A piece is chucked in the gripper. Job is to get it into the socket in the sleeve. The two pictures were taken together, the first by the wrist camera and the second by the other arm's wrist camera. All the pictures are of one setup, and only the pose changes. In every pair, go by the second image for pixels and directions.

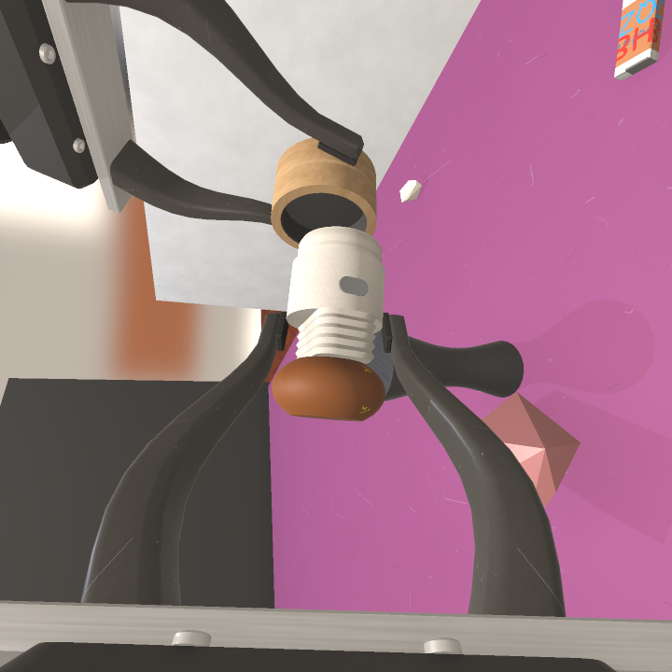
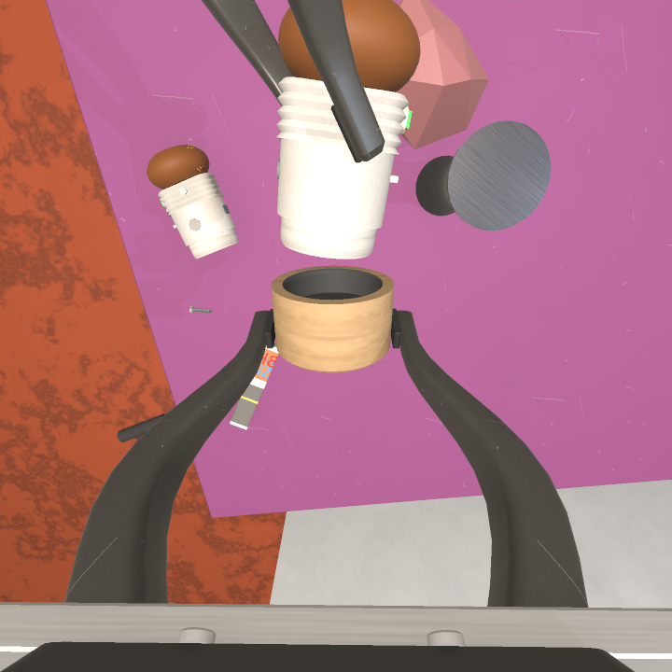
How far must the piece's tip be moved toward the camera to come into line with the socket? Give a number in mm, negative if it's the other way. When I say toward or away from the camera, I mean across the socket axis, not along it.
6.6

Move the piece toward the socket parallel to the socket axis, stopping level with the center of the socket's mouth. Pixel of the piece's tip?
(327, 276)

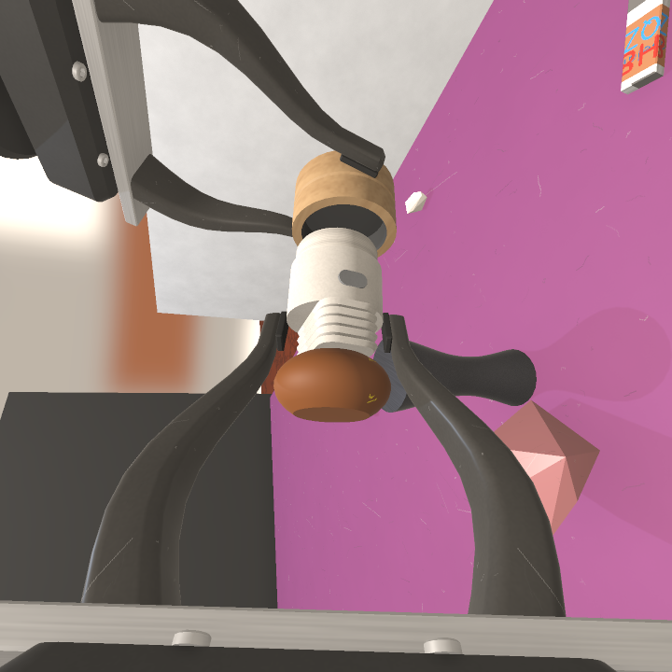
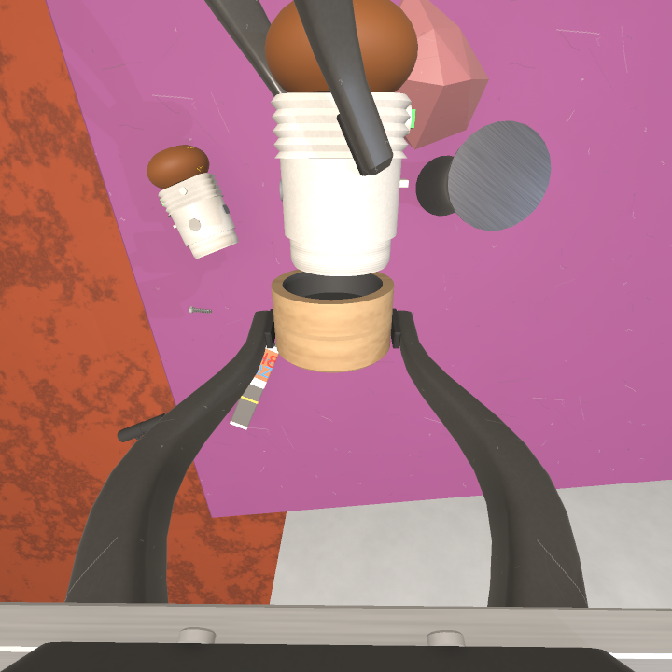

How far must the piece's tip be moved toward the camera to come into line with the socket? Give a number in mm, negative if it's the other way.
-1.9

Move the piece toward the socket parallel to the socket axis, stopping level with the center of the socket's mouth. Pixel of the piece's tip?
(340, 283)

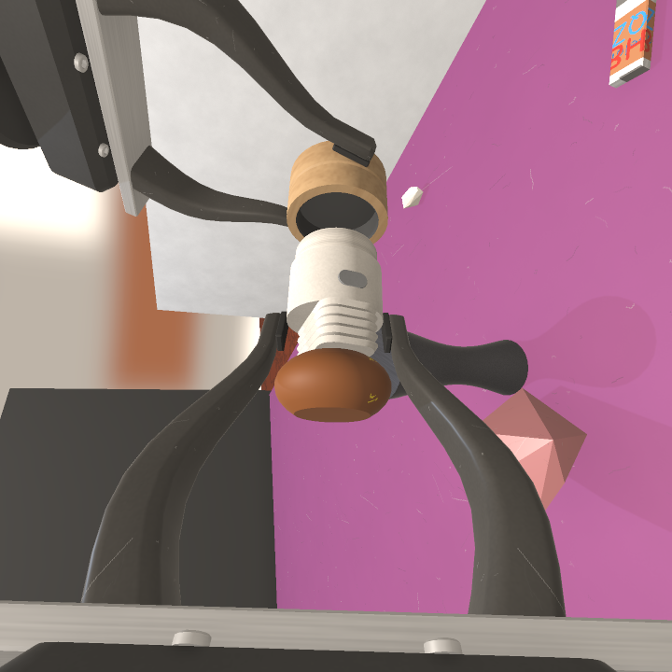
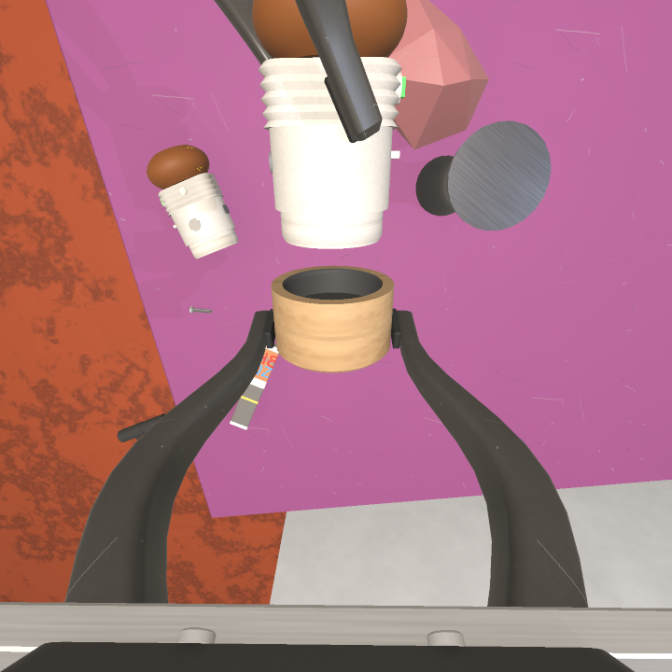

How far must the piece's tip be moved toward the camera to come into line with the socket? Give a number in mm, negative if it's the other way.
0.0

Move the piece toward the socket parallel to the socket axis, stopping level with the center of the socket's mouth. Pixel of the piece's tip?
(332, 282)

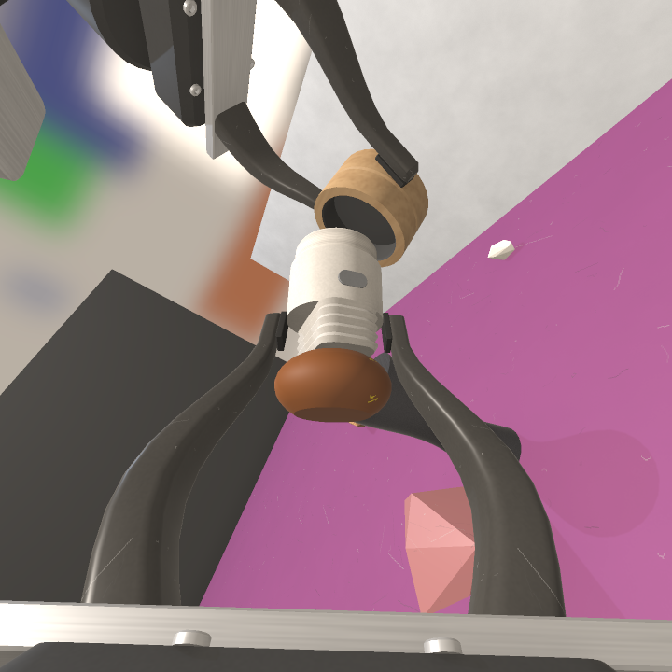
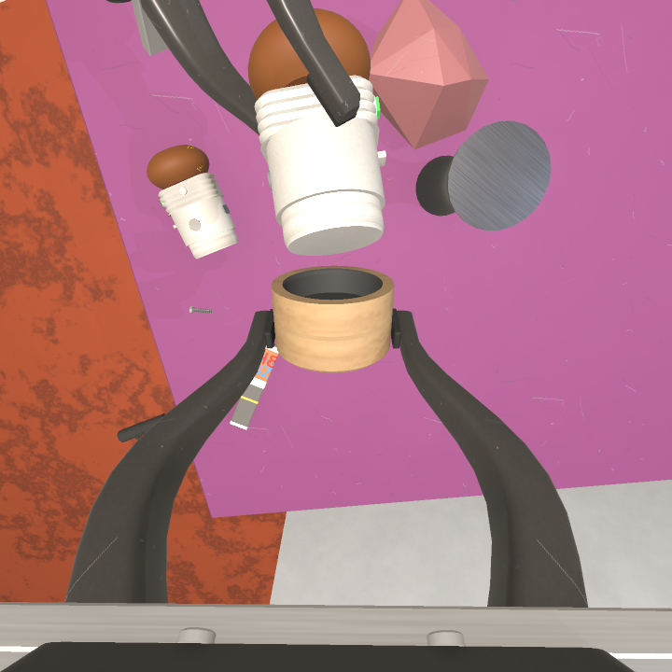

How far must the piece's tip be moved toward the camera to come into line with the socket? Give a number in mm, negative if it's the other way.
-1.9

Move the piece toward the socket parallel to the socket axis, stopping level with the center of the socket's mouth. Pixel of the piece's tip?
(335, 283)

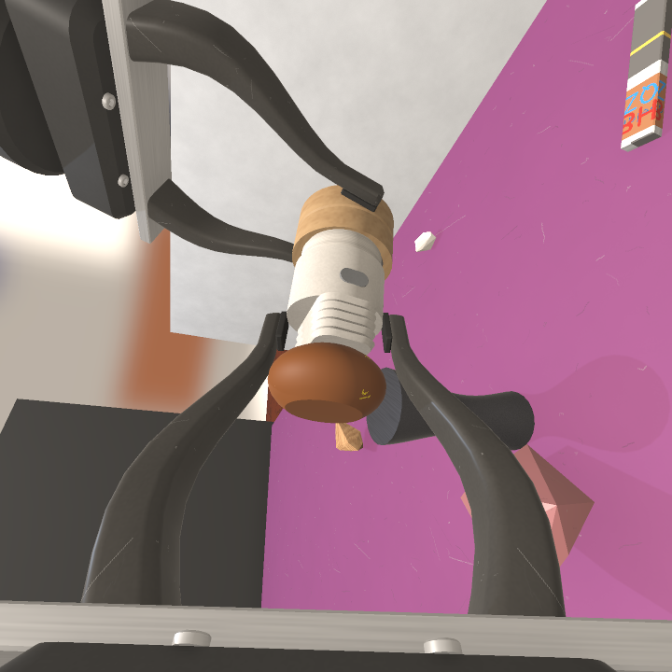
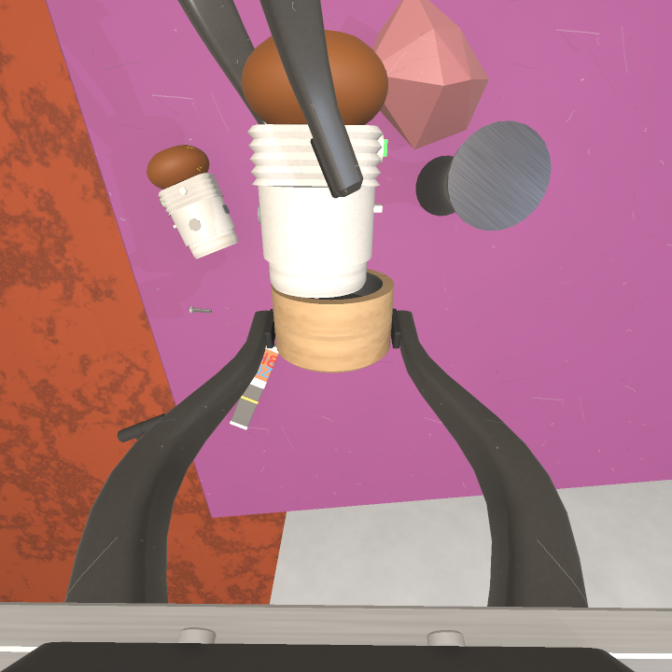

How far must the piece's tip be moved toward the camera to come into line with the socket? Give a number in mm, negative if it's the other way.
-1.5

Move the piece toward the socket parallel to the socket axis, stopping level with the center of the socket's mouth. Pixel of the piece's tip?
(318, 283)

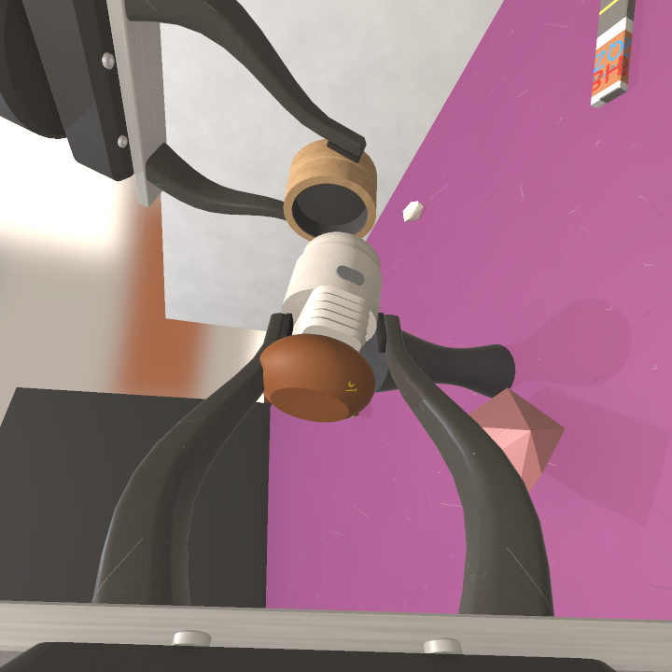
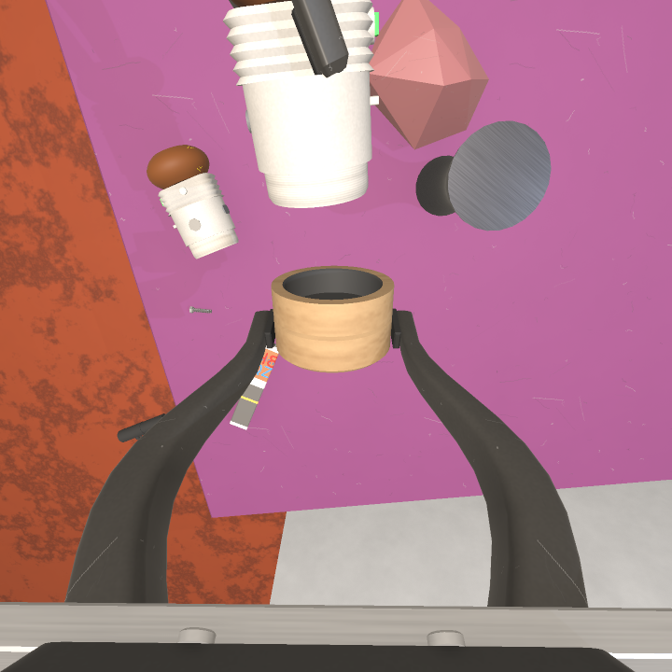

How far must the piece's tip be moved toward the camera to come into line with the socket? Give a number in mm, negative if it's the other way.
6.1

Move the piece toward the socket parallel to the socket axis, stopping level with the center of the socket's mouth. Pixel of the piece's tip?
(321, 276)
